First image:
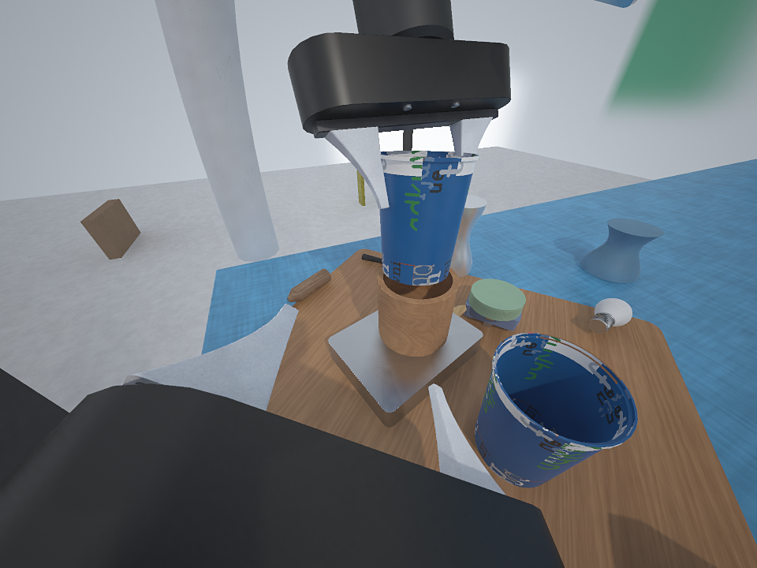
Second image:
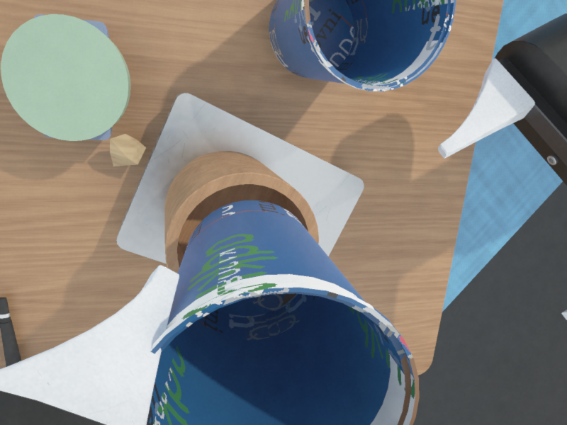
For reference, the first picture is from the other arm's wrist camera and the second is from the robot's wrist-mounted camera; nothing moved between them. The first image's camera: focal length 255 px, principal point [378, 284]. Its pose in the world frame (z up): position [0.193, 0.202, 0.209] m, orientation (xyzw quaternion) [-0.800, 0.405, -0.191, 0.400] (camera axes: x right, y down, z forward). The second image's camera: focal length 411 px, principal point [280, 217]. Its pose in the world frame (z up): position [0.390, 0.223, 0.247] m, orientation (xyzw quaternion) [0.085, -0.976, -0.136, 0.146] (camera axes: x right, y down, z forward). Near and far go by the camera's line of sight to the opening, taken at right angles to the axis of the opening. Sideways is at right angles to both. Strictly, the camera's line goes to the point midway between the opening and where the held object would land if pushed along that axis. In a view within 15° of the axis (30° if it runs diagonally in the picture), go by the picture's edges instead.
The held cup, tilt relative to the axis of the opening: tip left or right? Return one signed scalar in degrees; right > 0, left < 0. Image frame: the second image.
7

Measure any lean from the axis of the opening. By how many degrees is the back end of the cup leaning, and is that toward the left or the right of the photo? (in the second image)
7°, toward the left.

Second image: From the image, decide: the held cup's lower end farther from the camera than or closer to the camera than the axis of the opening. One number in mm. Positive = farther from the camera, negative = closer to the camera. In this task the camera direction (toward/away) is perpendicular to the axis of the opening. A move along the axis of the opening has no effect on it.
2.5

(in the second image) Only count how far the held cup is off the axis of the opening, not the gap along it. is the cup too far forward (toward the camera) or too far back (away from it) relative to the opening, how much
too far back, 2.5 mm

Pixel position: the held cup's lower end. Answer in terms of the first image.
[415, 269]

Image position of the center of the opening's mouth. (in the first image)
[417, 276]

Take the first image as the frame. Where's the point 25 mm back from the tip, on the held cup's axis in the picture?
[417, 239]

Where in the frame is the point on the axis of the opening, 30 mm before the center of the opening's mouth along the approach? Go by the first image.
[420, 244]

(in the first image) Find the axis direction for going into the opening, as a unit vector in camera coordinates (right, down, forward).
[0.02, 0.79, 0.61]

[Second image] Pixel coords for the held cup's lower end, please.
[250, 261]

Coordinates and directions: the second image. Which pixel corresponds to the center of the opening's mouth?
[245, 249]

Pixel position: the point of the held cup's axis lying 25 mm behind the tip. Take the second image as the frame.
[255, 290]

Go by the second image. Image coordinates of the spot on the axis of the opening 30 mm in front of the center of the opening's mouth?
[261, 279]

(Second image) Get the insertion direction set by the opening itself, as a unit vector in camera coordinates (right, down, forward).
[-0.26, -0.29, 0.92]

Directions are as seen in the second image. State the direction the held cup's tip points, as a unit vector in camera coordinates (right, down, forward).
[-0.14, -0.32, 0.94]

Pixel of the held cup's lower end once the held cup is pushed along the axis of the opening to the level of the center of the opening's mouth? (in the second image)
[247, 254]

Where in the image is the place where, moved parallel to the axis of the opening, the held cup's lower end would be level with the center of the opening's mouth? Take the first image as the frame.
[414, 276]
